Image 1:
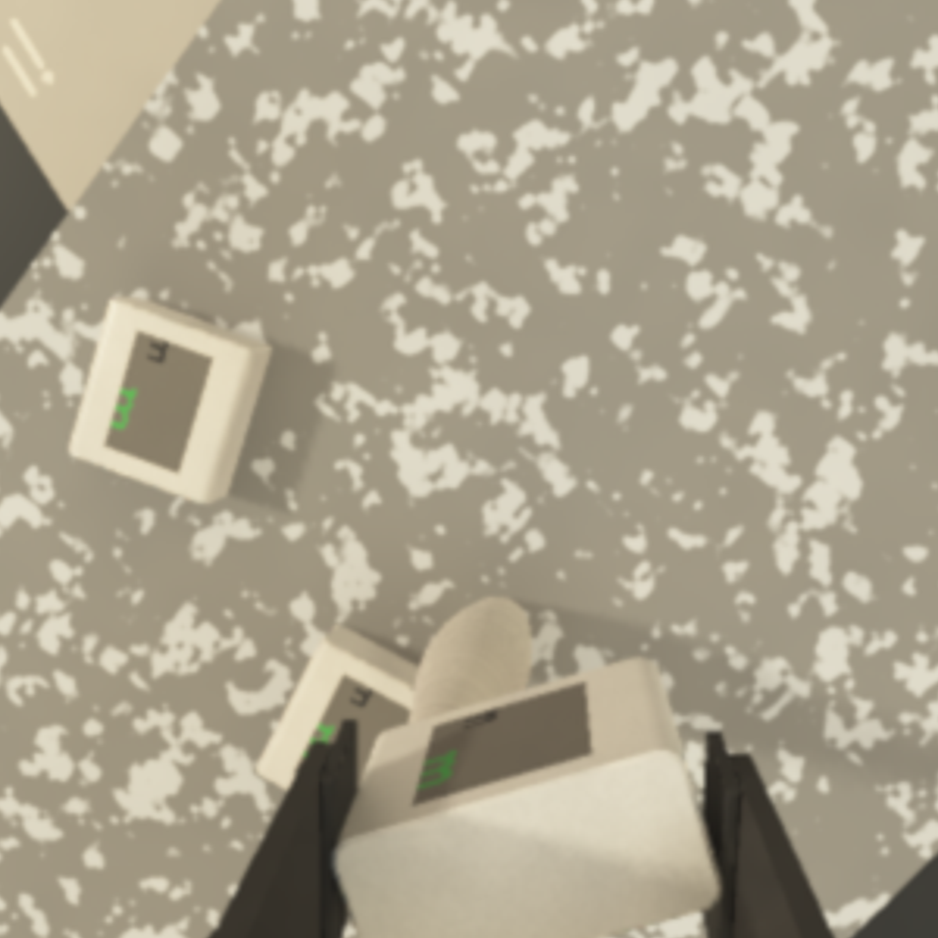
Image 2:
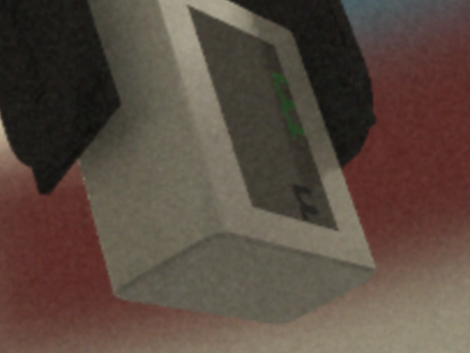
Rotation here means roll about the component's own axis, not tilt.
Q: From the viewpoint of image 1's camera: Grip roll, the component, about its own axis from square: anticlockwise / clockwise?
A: anticlockwise
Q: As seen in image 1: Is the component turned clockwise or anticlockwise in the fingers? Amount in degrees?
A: anticlockwise, 18.6°
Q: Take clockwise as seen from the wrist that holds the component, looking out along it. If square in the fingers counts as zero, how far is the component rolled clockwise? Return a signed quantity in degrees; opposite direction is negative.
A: -18.6
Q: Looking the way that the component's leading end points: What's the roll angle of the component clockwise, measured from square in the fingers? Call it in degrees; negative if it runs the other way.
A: -18.6
